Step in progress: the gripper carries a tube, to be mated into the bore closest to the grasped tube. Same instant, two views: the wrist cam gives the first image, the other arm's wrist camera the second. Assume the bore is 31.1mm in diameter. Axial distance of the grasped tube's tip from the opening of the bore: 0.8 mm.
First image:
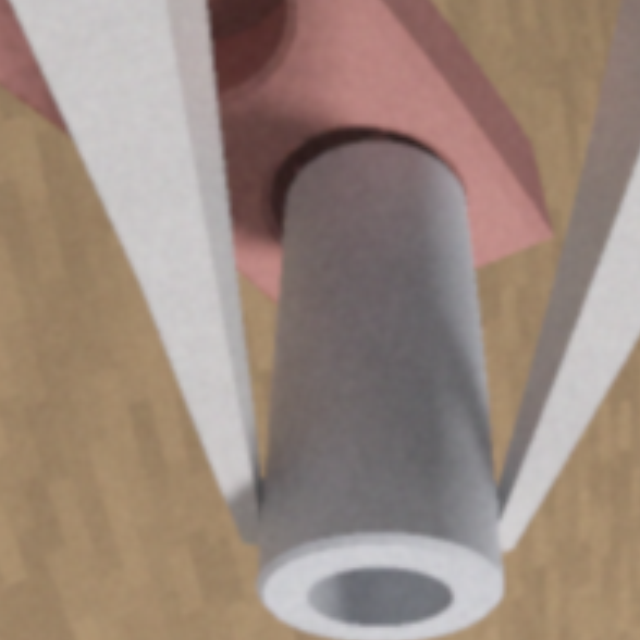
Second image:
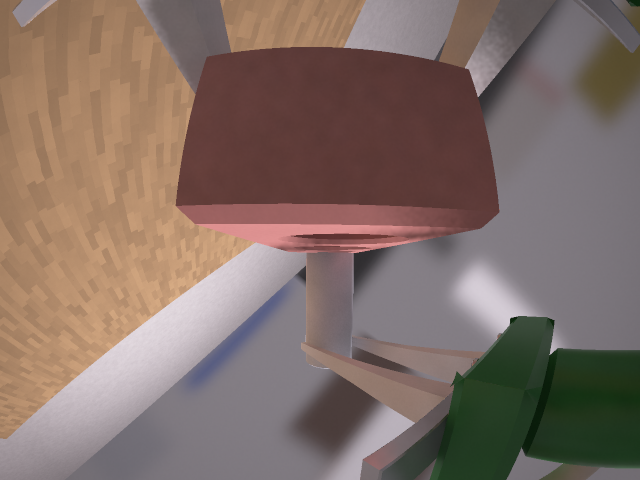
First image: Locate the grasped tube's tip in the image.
(376,212)
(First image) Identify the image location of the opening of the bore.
(364,206)
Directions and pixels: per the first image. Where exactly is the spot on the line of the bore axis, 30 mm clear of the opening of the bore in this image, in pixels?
(364,336)
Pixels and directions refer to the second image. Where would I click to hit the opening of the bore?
(328,251)
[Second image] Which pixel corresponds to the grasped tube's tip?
(330,252)
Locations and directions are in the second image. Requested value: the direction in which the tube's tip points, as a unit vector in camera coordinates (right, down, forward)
[0.01, -1.00, 0.08]
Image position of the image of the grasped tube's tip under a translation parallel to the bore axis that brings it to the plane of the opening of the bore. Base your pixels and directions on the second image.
(330,251)
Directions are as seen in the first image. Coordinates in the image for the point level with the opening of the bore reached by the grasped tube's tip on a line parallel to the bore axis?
(376,209)
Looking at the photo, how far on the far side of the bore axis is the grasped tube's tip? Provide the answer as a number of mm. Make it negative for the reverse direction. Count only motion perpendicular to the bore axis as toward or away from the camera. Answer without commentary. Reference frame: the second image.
+1.7
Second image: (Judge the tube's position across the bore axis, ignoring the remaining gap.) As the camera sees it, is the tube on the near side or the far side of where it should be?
the far side
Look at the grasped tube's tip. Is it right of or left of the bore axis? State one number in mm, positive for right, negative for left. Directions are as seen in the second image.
+1.3
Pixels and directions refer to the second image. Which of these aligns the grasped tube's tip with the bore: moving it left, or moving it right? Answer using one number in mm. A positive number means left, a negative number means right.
+1.3
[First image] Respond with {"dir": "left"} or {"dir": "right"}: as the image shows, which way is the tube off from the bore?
{"dir": "right"}
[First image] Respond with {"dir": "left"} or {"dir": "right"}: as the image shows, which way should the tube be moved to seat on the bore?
{"dir": "left"}
